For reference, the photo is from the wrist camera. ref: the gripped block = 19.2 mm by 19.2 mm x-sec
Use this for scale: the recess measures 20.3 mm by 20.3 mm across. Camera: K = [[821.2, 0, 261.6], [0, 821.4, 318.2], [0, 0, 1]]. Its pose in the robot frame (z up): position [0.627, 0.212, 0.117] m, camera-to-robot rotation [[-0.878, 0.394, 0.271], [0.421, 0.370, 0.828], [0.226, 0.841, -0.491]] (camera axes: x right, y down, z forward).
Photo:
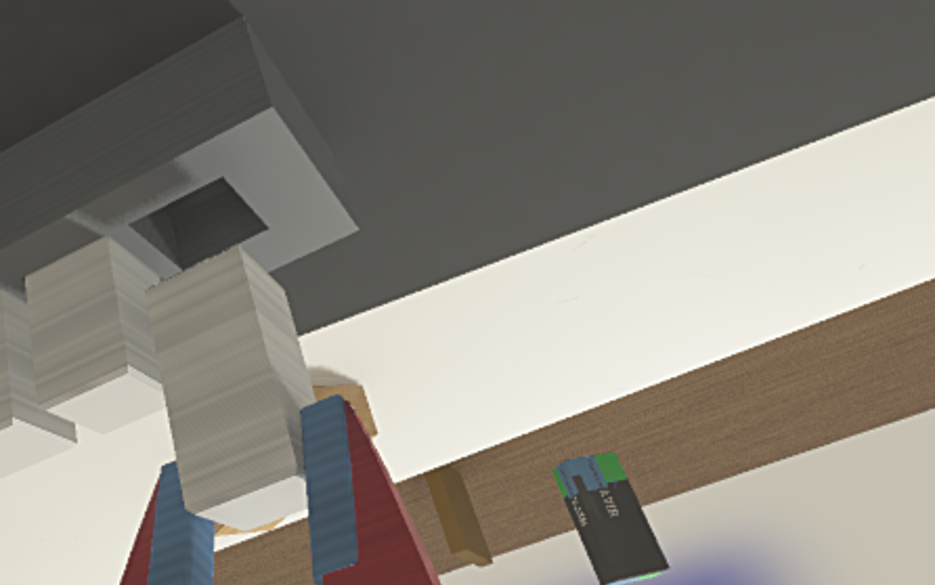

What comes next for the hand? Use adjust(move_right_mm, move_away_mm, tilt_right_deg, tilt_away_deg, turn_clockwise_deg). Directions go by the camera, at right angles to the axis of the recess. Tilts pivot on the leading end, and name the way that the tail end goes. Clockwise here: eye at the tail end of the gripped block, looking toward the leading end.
adjust(0.0, -0.1, 0, 0, 0)
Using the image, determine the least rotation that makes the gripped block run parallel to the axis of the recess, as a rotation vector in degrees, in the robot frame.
[0, 0, 0]
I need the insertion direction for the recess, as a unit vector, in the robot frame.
[0.00, 0.00, -1.00]
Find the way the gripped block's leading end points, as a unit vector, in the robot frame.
[0.00, 0.00, -1.00]
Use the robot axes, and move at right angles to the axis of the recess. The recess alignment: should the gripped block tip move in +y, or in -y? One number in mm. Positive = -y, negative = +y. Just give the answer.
0.1
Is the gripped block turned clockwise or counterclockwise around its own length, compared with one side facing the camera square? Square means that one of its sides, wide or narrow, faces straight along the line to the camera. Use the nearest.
Counterclockwise
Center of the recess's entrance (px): (201, 226)
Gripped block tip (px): (215, 286)
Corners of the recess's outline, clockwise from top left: (127, 224), (222, 176), (269, 228), (182, 270)
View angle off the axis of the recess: 53°
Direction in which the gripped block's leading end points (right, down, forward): [-0.23, -0.84, 0.49]
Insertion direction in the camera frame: [-0.23, -0.84, 0.49]
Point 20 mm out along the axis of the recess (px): (222, 314)
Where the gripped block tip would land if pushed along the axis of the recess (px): (201, 226)
